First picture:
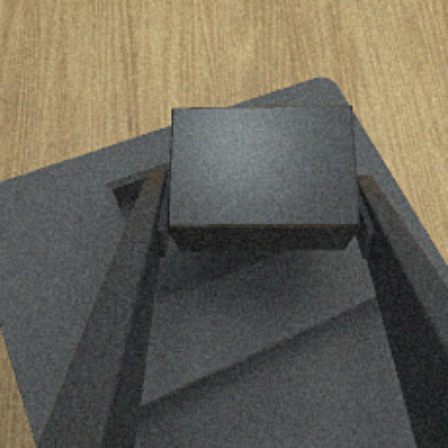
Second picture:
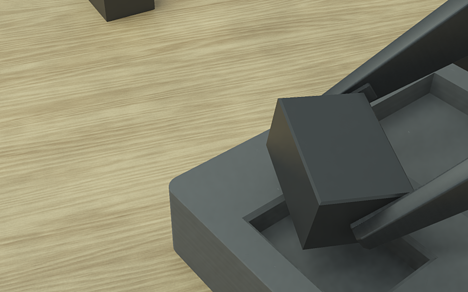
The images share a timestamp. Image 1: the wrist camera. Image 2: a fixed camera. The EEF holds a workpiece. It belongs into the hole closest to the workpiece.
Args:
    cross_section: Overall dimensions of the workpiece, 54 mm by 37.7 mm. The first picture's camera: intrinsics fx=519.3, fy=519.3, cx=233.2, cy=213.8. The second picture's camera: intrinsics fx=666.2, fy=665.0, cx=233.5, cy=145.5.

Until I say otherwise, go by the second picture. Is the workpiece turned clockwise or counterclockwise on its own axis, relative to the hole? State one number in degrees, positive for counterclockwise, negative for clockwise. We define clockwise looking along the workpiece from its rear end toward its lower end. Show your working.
Across its lower end, its midline runs from (284,195) to (366,186)
Matched to the hole, that would run from (293,209) to (356,173)
So it's rolled about 25° clockwise
Final answer: -25
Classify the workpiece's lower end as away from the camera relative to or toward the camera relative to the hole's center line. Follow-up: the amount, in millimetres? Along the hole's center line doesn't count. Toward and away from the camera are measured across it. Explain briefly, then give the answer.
The second picture: lower end at (326,190), hole at (337,237)
The first picture: lower end at (260,197), hole at (213,210)
Let g be the gap along the axis, d the offset away from the second picture's camera, and s the offset to the right in the second picture
s ≈ -7.3 mm
In the second picture it looks 17.8 mm out along the axis: 0.67 g + 0.74 d + 0.01 s = 17.8
In the first picture it looks 15.3 mm across the axis (right is positive): 0.95 d - 0.31 s = 15.3
Solving: g = 11.5 mm, d = 13.7 mm
Final answer: Away, 13.7 mm
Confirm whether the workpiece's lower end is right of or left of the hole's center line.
Left
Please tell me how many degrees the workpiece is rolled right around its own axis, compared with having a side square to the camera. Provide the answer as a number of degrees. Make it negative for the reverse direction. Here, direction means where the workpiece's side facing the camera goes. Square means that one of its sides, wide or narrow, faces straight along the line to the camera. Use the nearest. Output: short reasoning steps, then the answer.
Across its lower end, its midline runs from (284,195) to (366,186)
Square to the camera, that would run from (285,175) to (367,206)
So it's rolled about 34° right
Final answer: +34
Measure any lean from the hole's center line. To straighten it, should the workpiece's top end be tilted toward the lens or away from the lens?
Away from the lens, 5 degrees.
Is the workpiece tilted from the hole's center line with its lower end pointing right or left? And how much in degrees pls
Left, 8°
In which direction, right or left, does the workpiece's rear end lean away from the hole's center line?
Right
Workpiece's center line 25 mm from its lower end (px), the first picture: (261,169)
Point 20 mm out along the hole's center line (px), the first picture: (217,186)
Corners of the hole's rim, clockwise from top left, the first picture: (111,186), (261,134), (314,233), (157,298)
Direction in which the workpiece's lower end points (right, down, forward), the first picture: [0.04, 0.29, 0.96]
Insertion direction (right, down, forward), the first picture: [-0.10, 0.38, 0.92]
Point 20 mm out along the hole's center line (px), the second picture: (343,202)
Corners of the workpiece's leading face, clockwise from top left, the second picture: (268,147), (345,141), (389,238), (303,248)
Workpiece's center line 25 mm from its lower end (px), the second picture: (341,150)
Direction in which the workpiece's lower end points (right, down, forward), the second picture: [-0.13, 0.67, 0.73]
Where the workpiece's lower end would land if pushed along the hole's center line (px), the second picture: (323,210)
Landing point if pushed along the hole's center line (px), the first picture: (256,210)
